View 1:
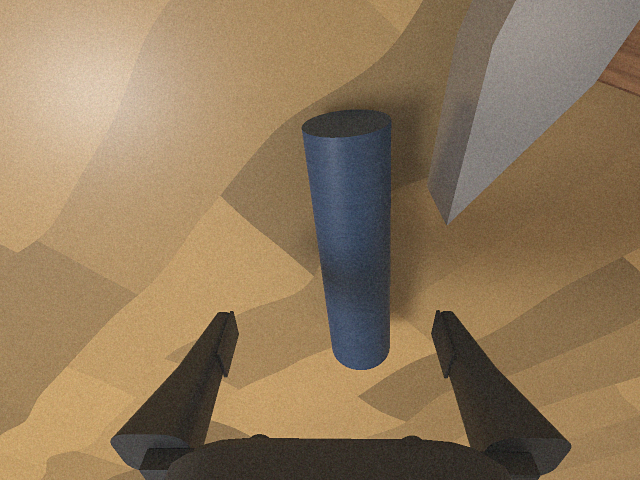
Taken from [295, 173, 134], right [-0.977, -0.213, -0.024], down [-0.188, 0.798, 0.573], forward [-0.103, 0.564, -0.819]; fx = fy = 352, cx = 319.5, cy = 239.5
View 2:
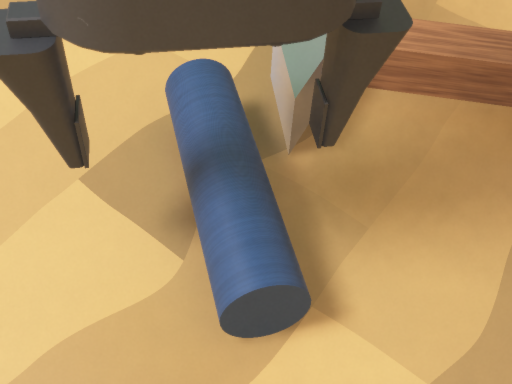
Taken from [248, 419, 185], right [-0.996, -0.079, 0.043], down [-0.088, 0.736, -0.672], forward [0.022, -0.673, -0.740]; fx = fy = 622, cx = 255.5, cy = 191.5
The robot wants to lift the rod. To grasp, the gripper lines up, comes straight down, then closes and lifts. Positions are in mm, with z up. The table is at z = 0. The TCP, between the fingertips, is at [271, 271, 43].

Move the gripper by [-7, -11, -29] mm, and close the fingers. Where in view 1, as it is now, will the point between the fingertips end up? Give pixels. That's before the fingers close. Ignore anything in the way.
[354, 256]

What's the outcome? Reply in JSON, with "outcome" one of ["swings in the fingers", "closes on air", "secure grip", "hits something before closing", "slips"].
{"outcome": "secure grip"}
